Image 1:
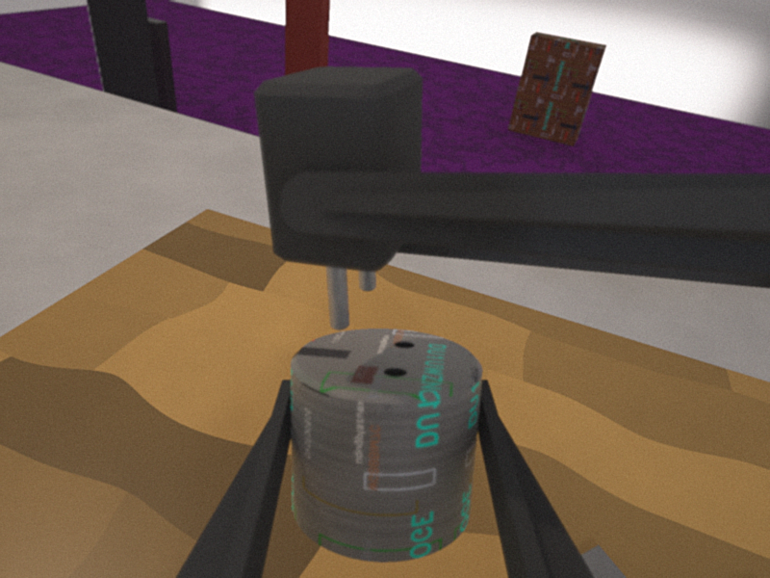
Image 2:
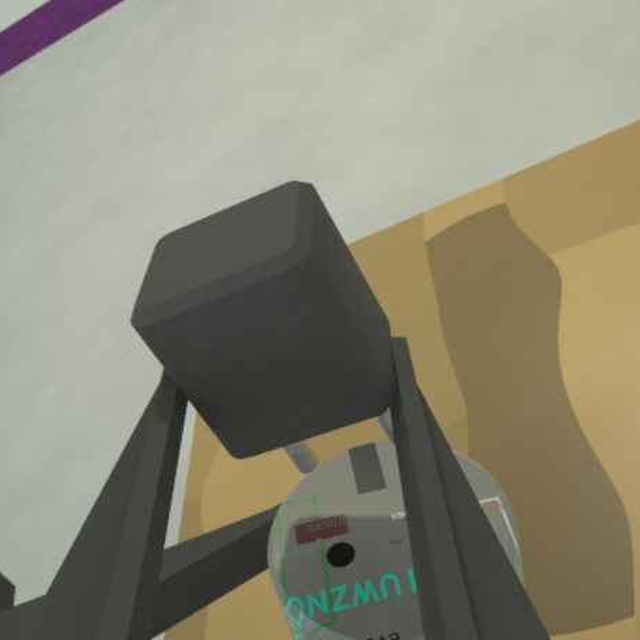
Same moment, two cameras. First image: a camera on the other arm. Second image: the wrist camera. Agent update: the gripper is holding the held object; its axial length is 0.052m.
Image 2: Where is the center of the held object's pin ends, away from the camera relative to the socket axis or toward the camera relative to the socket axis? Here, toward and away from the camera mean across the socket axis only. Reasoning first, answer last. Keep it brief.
Image 2: tip at [354, 451], socket at [390, 542]
Image 1: tip at [354, 306], socket at [400, 357]
Let g be the gap along the axis, d the offset away from image 2's camera, and s the offset to the right in image 2
s ≈ -2.4 mm
In image 2 it looks 16.8 mm out along the axis: 0.62 g + 0.78 d + 0.01 s = 16.8
In image 1 it looks 11.7 mm out along the axis: 0.93 g + 0.03 d + 0.36 s = 11.7
Solving: g = 13.2 mm, d = 11.1 mm
So: away

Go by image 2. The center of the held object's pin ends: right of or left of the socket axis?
left

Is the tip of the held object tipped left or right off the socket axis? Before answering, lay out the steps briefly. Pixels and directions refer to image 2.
Tip at [354, 451]
50 mm back along its center line: [224, 251]
If it were straight, that would be at [296, 227]
The difference has a component of 75.6 px left
At about 6.25 px/mm, that's 75.6 / 6.25 = 12.1 mm
Its tail end leans asin(12.1 / 50) = 14° that way, so its tip points right
So: right

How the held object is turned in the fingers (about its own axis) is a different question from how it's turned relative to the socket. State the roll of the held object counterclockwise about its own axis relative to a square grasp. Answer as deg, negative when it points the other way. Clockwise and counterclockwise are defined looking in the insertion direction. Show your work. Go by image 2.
Across its tip, its midline runs from [299, 468] to [411, 433]
Square in the fingers, that would run from [299, 471] to [411, 431]
So it's rolled about 3° clockwise
So: -3

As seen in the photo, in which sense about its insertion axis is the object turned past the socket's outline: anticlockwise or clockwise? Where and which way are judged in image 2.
clockwise

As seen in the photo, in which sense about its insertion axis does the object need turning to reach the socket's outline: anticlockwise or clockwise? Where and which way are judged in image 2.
anticlockwise
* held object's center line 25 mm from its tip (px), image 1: [350, 206]
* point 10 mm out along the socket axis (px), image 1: [401, 318]
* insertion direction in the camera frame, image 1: [-0.03, 0.97, 0.24]
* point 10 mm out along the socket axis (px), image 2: [381, 505]
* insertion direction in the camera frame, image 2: [0.23, 0.85, 0.47]
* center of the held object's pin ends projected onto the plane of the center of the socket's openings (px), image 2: [366, 498]
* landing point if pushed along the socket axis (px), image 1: [353, 357]
